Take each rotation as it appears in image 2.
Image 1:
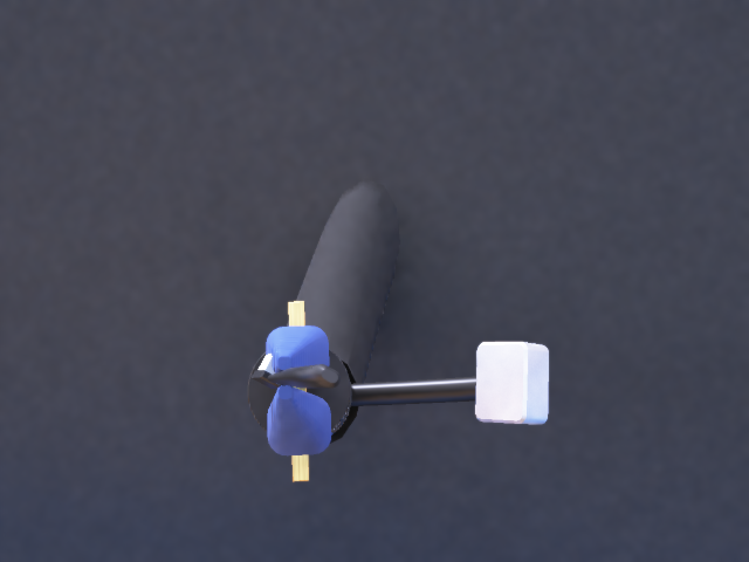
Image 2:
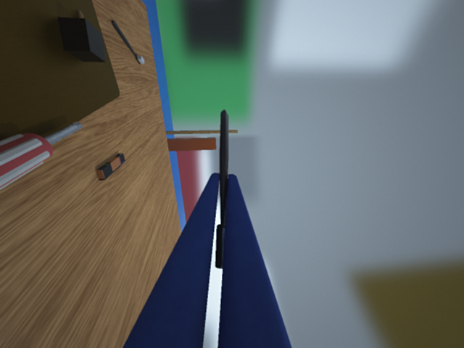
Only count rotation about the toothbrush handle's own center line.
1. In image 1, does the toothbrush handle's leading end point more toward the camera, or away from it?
toward
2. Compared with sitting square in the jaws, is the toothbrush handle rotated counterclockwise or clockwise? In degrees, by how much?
counterclockwise, 29°
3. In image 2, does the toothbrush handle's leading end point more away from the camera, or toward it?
away
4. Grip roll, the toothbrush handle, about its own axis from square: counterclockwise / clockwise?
counterclockwise
